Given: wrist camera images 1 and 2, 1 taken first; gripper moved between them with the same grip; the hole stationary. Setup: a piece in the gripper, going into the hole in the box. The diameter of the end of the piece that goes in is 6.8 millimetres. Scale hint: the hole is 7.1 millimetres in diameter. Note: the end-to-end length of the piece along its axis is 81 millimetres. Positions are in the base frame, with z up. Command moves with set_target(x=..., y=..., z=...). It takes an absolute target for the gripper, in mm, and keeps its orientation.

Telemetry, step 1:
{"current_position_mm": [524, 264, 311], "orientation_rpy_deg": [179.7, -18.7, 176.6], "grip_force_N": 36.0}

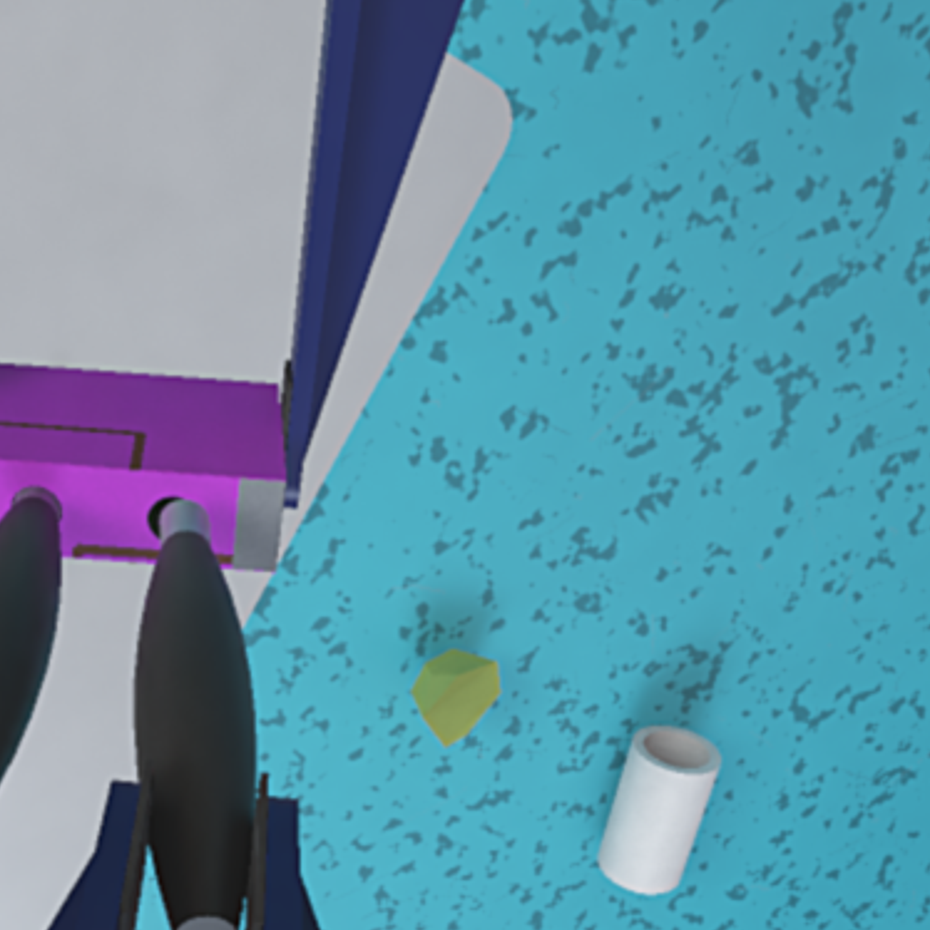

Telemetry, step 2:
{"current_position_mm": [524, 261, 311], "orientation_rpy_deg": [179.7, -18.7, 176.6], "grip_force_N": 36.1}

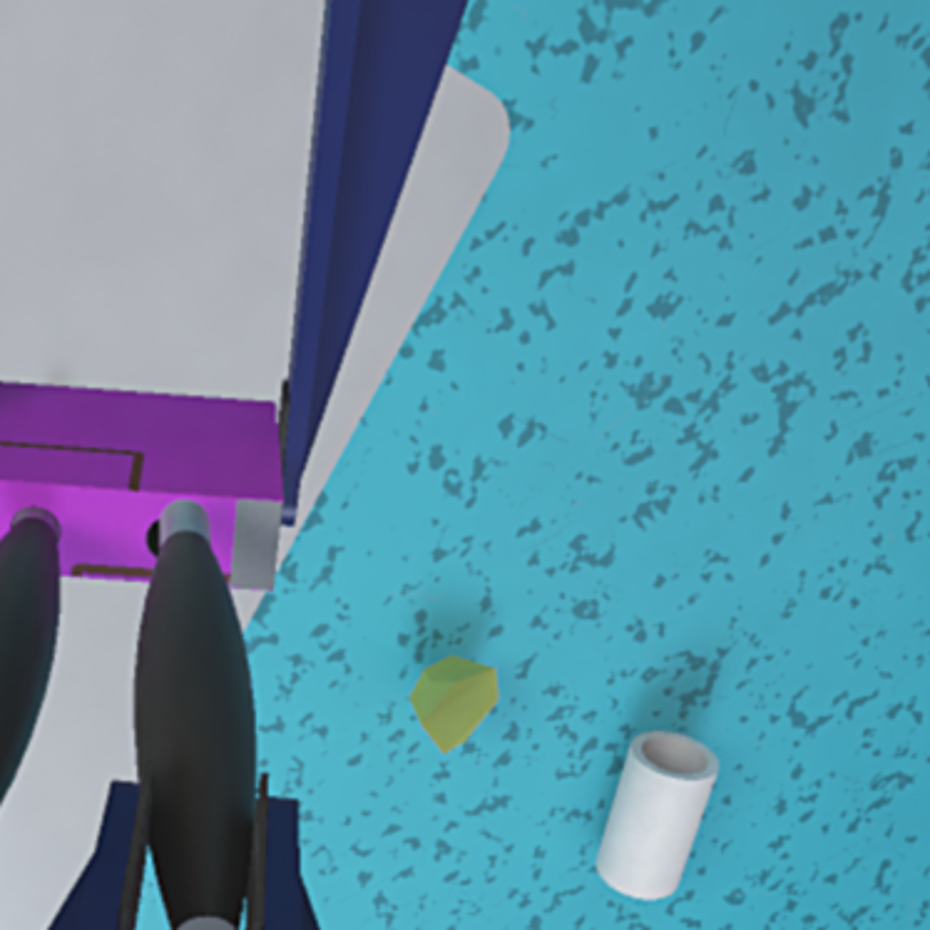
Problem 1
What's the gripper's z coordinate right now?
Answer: 311

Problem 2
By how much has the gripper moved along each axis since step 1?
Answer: [0, -3, 0]

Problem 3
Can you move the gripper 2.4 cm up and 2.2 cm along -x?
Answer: set_target(x=502, y=261, z=335)
